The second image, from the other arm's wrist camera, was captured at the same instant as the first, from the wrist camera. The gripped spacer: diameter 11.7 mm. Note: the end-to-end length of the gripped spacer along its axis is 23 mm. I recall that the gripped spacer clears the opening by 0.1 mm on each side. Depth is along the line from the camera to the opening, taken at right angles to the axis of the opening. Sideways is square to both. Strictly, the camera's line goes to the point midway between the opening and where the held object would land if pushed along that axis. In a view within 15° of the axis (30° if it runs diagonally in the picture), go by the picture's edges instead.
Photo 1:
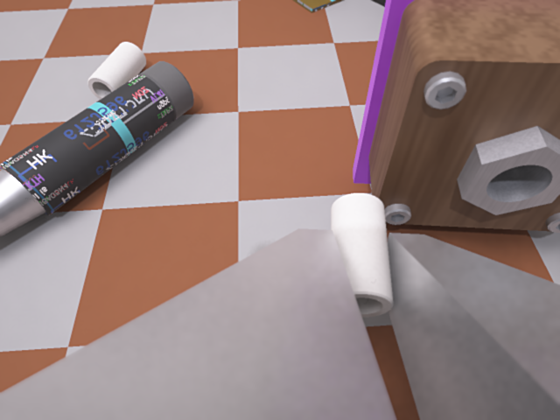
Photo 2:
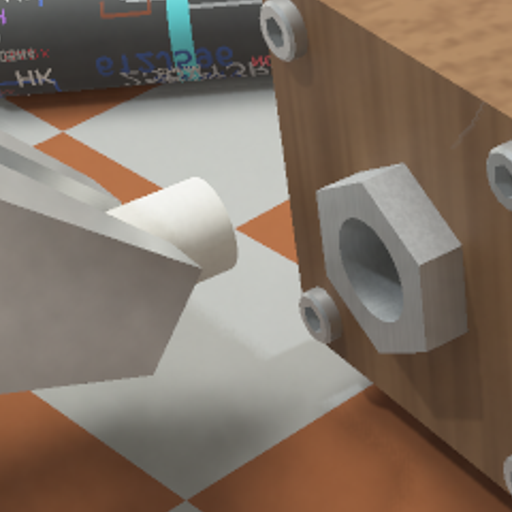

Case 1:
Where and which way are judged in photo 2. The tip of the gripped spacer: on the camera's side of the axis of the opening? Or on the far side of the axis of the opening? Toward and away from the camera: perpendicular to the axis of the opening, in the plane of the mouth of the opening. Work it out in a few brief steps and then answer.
Photo 2: tip at (211, 223), opening at (370, 270)
Photo 1: tip at (357, 209), opening at (518, 184)
Let g be the gap along the axis, d the offset away from photo 2's camera, and s the offset downward in photo 2
s ≈ -11.9 mm
In photo 2 it looks 14.9 mm out along the axis: 0.9 g + 0.43 d + 0.01 s = 14.9
In photo 1 it looks -31.1 mm across the axis (right is positive): -1.0 d + 0.03 s = -31.1
Solving: g = 2.0 mm, d = 30.7 mm
So: Far side
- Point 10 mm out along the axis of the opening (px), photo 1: (533, 224)
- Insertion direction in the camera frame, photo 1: [0.07, -0.81, 0.58]
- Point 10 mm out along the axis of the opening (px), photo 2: (292, 306)
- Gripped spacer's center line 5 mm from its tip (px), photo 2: (175, 238)
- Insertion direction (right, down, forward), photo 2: [0.80, -0.43, 0.43]
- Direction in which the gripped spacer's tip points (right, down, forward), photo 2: [0.80, -0.41, 0.43]
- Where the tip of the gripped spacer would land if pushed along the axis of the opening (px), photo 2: (226, 217)
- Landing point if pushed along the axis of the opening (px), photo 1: (357, 202)
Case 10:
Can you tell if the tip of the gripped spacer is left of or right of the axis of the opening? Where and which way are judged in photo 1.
Left
